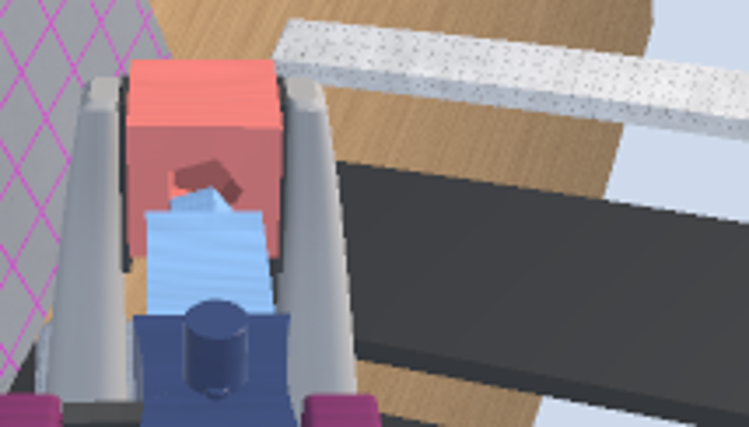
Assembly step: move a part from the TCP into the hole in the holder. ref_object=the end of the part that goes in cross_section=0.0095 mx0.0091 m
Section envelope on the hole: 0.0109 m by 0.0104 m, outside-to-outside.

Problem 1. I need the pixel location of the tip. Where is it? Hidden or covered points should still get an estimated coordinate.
(201, 215)
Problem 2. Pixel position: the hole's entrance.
(203, 193)
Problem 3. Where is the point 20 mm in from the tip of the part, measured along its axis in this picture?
(207, 305)
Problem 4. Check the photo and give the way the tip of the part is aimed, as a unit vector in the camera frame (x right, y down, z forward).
[-0.03, -0.64, 0.77]
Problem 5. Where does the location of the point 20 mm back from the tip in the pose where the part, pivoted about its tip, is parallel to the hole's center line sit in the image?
(202, 297)
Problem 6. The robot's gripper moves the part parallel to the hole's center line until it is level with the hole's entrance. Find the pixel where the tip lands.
(199, 149)
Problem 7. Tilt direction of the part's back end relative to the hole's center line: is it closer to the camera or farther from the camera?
Farther
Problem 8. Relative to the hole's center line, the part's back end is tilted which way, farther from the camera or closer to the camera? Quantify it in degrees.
4° farther
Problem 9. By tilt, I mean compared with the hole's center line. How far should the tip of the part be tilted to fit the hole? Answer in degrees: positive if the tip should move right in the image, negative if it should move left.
+2°
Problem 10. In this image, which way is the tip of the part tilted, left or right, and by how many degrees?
Left, 2 degrees
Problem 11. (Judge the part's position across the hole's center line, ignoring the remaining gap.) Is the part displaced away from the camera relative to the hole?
No
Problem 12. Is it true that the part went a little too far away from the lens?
No
